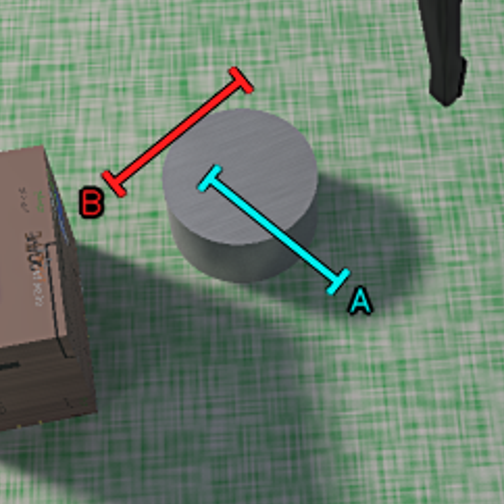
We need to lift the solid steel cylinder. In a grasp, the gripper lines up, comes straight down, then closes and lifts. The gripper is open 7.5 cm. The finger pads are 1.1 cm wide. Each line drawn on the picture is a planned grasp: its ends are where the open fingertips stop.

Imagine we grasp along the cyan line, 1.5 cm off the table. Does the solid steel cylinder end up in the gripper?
No.
